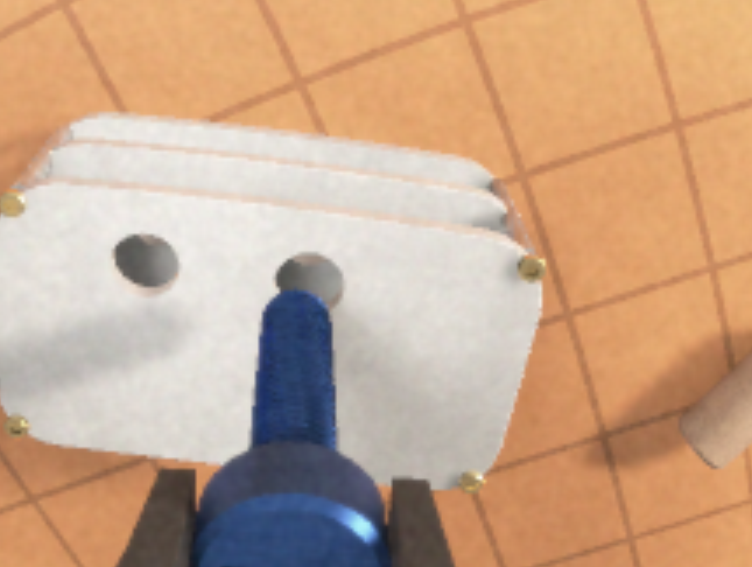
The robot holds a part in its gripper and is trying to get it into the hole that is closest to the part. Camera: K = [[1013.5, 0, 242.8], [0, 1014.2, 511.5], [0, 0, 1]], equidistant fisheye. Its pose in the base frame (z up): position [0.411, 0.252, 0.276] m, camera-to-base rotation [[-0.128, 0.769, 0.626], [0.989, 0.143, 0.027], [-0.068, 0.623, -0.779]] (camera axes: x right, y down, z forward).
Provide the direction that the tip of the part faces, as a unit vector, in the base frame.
[0.06, -0.01, -1.00]
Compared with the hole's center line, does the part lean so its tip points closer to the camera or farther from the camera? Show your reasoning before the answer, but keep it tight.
Tip at [296, 320]
50 mm back along its center line: [293, 432]
If it were straight, that would be at [289, 447]
The difference has a component of 14.2 px closer to the camera
At about 4.5 px/mm, that's 14.2 / 4.5 = 3.2 mm
Its tail end leans asin(3.2 / 50) = 4° that way, so its tip points farther from the camera
Final answer: Farther
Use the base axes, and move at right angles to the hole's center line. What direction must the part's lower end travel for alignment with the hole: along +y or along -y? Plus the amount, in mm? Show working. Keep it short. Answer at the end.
Move right ≈ 2.6 mm, along [-0.12, 0.99, 0.00]
Move farther from the camera ≈ -1.3 mm, along [0.99, 0.12, 0.00]
y: 2.6 × 0.99 + -1.3 × 0.12 = 2.4 mm
Final answer: +y, 2.4 mm
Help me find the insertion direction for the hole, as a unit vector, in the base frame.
[0.00, 0.00, -1.00]
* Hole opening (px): [309, 285]
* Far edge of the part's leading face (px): [295, 349]
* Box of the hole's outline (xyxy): [273, 253, 344, 316]
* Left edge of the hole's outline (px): [273, 283]
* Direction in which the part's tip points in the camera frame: [0.05, -0.57, 0.82]
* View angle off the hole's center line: 26°
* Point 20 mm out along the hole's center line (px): [307, 324]
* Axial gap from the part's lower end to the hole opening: 15.7 mm
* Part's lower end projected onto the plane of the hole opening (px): [297, 289]
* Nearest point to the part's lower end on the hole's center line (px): [308, 315]
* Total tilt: 4°
